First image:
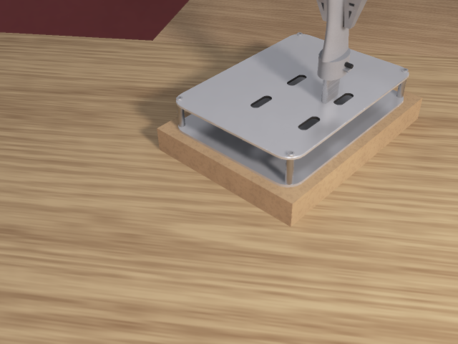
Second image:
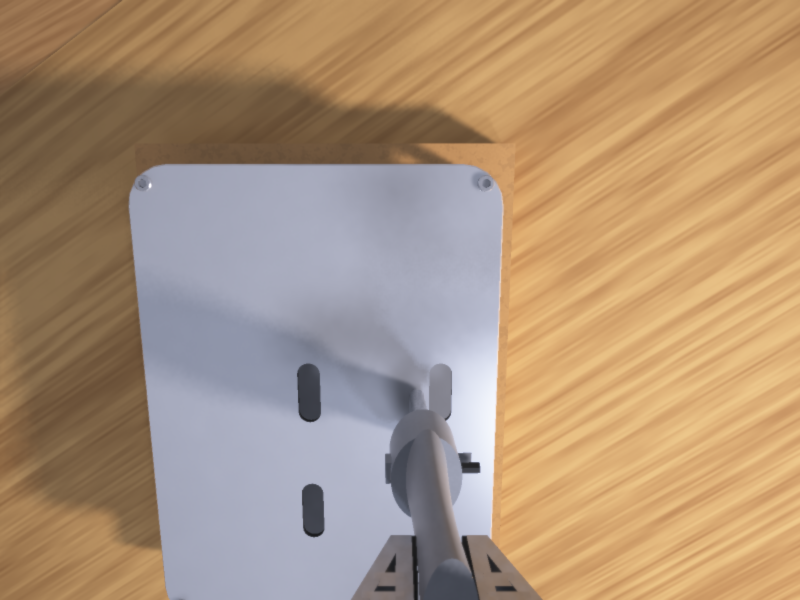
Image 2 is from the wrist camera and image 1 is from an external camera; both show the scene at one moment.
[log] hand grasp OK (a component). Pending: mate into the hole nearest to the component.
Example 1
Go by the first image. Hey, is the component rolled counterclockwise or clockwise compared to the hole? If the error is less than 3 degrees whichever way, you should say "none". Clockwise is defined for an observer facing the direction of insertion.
none

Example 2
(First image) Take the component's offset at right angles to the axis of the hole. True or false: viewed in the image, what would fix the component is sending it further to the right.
True

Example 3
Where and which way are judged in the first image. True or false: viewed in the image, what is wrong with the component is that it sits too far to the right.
False

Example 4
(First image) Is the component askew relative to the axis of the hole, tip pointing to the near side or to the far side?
Far side

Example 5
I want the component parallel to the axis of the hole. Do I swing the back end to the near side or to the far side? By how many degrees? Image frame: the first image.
Far side, 5 degrees
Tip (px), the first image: [329, 97]
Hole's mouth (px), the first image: [343, 98]
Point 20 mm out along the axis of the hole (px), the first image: [347, 73]
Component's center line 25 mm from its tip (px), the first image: [333, 67]
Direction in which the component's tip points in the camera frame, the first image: [0.03, 0.73, 0.69]
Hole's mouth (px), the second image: [440, 393]
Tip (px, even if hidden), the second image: [416, 413]
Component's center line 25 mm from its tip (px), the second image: [423, 456]
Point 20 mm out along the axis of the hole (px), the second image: [445, 419]
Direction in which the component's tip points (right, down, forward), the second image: [-0.05, -0.27, 0.96]
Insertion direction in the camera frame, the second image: [0.00, -0.20, 0.98]
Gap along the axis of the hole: 0.8 mm
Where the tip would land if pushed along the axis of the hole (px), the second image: [416, 412]
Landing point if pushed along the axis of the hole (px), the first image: [329, 98]

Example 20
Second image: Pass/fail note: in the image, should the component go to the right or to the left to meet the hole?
To the right

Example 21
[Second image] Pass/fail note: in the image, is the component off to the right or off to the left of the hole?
Off to the left
